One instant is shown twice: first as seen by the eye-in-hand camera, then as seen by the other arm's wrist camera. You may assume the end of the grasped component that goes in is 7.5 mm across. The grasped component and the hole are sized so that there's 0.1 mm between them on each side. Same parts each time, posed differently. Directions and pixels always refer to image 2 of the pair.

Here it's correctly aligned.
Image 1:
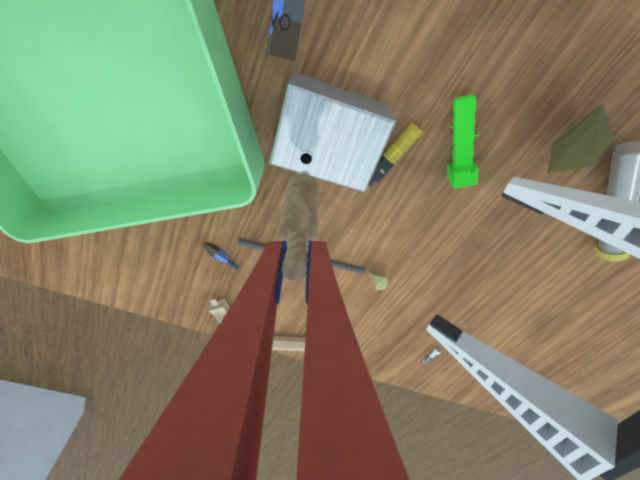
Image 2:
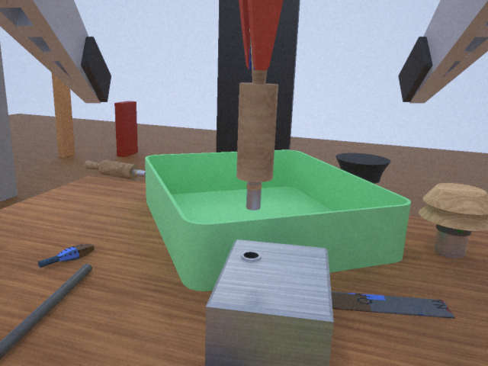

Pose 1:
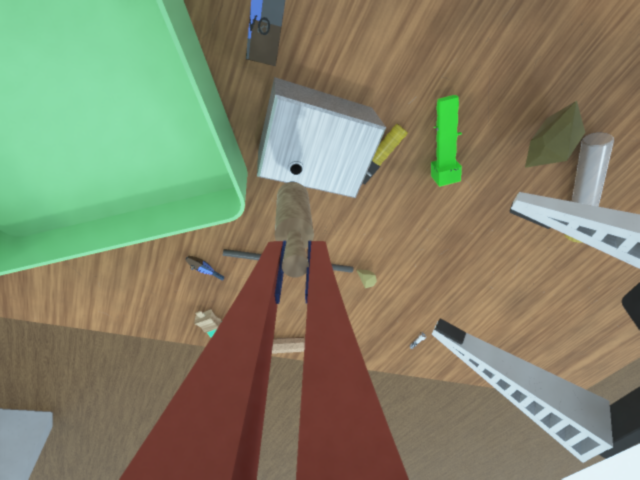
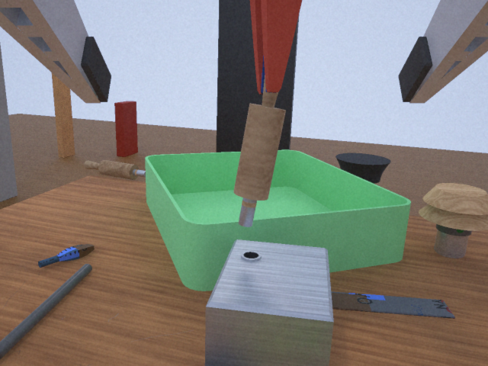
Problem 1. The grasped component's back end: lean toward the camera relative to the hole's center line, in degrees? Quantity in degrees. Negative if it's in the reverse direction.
-3.7
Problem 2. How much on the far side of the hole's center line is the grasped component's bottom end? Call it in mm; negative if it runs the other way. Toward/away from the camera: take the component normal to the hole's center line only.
3
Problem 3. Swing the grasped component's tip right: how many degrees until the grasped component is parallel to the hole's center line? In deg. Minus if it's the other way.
8.2
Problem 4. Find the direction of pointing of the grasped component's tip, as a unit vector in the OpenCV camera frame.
[-0.18, 0.96, 0.21]

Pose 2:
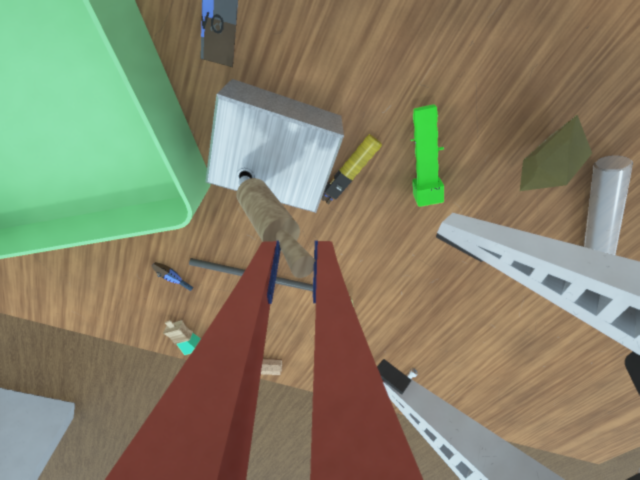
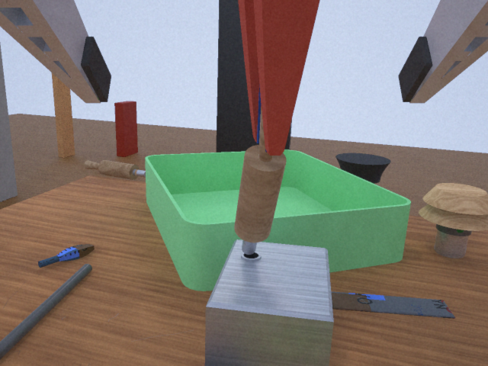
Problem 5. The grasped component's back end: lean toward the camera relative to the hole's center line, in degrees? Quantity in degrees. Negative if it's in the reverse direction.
25.9
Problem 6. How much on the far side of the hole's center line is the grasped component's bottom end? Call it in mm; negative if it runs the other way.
0
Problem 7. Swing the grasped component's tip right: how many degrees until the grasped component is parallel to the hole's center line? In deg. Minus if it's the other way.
5.2
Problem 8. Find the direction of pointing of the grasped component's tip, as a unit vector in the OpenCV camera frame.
[-0.11, 0.74, 0.67]

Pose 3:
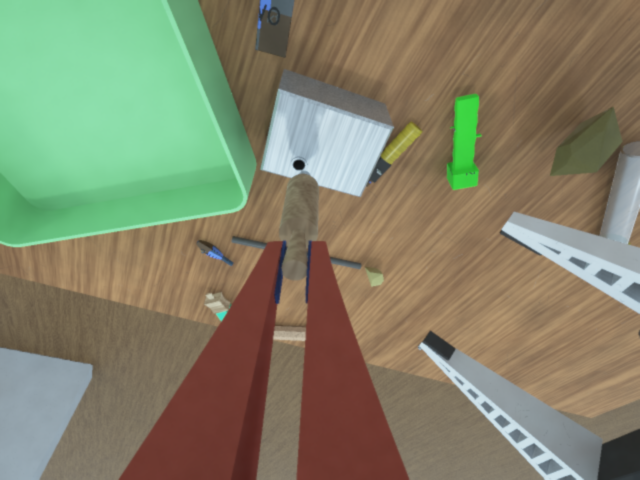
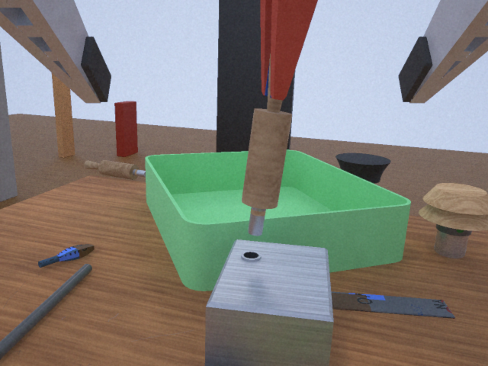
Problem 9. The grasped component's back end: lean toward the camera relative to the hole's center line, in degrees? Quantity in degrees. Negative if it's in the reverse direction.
-1.3
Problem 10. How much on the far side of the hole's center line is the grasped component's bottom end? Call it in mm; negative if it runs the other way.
-4
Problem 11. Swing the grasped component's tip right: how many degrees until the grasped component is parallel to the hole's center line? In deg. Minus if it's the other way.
5.5
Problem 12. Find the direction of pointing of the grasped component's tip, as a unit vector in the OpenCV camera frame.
[-0.13, 0.96, 0.25]

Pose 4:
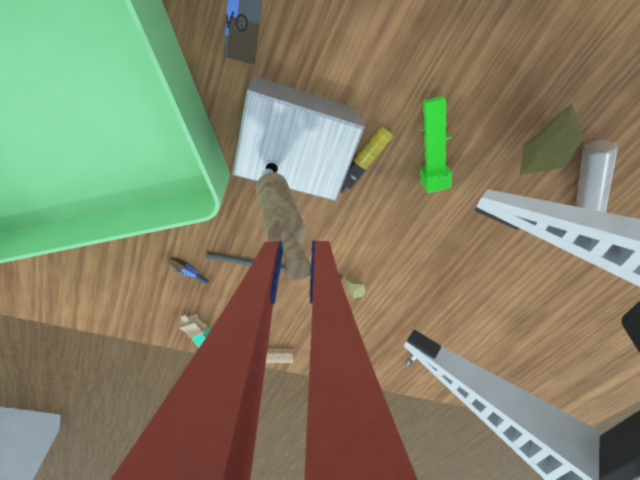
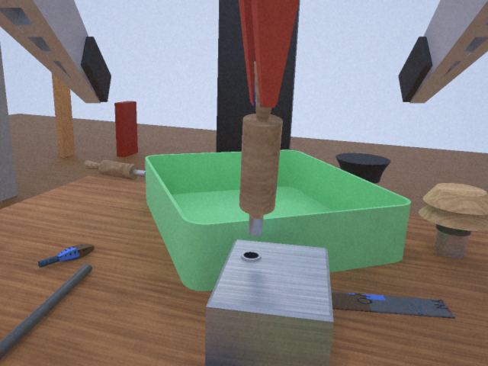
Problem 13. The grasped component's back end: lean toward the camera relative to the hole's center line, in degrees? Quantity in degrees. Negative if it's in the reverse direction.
11.7
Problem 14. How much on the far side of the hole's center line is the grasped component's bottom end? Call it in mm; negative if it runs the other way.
2
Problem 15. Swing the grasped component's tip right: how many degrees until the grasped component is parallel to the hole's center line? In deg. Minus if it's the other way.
0.9
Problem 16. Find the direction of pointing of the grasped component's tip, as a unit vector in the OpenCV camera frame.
[-0.04, 0.89, 0.46]

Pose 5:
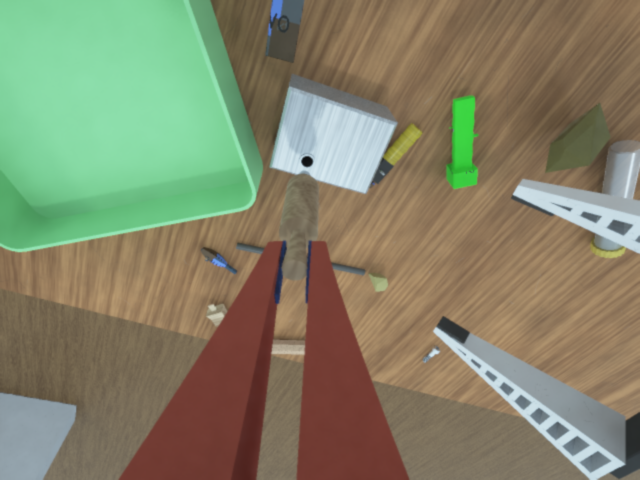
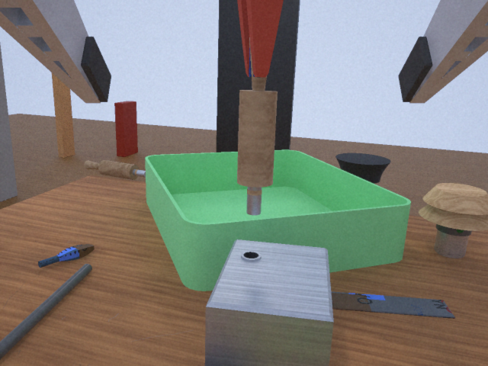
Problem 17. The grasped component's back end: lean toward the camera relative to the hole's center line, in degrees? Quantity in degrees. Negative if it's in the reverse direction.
-1.9
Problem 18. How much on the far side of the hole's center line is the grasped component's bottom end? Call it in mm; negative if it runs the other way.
2
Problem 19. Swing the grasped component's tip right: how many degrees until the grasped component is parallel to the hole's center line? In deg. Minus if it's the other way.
-0.3
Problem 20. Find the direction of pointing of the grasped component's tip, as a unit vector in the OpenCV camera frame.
[-0.03, 0.97, 0.24]
